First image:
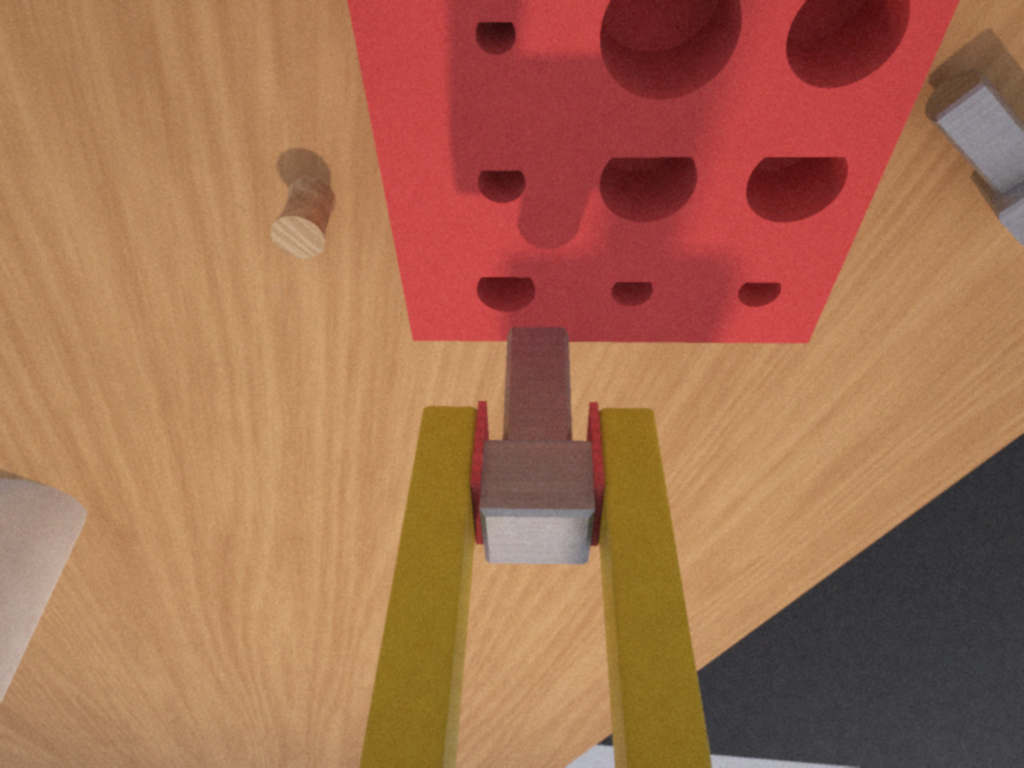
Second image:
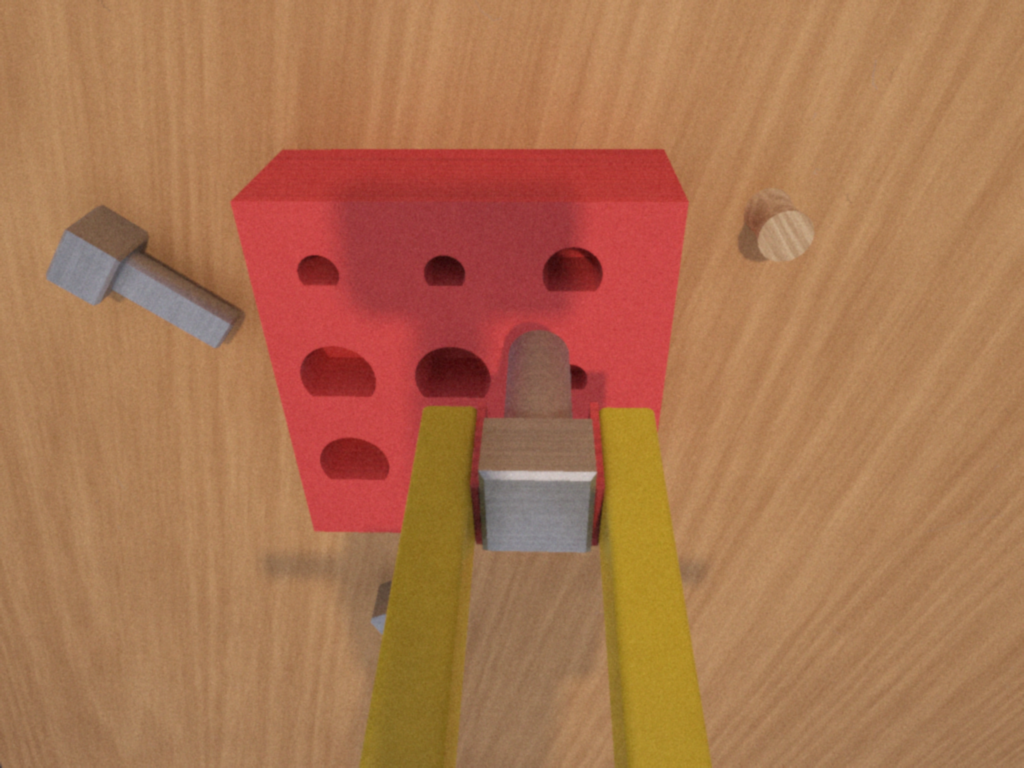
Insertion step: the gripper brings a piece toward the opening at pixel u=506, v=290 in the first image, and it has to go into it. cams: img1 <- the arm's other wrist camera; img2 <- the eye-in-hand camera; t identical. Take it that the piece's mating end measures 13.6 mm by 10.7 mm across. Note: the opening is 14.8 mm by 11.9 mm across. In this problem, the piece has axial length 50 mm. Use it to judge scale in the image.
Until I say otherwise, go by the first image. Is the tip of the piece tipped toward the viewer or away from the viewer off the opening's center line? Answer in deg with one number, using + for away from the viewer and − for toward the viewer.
0.5

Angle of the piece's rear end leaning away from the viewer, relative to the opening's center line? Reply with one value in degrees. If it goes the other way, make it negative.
-0.5

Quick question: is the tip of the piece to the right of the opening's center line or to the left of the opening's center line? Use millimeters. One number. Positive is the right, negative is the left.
8

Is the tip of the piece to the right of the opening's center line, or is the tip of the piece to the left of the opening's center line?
Right

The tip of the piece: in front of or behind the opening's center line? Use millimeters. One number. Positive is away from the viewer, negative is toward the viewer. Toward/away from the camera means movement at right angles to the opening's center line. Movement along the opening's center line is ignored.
-8

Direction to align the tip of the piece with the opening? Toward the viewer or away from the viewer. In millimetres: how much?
8 mm away
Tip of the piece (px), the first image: (537, 336)
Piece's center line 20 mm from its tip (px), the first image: (537, 408)
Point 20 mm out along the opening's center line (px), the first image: (502, 349)
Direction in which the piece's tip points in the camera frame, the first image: [0.02, -0.76, 0.65]
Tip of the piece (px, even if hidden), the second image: (538, 353)
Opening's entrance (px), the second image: (572, 275)
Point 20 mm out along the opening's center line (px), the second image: (575, 315)
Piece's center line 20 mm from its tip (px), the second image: (538, 408)
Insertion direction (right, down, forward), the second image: [0.03, -0.57, 0.82]
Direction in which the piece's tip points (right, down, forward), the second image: [0.03, -0.58, 0.81]
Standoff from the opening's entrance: 23 mm
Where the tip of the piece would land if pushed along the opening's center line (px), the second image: (539, 303)
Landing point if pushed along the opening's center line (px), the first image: (538, 266)

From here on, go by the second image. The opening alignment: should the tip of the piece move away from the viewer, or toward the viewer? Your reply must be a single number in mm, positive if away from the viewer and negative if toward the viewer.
-8

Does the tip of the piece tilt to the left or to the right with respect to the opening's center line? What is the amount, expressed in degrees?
0.2° right
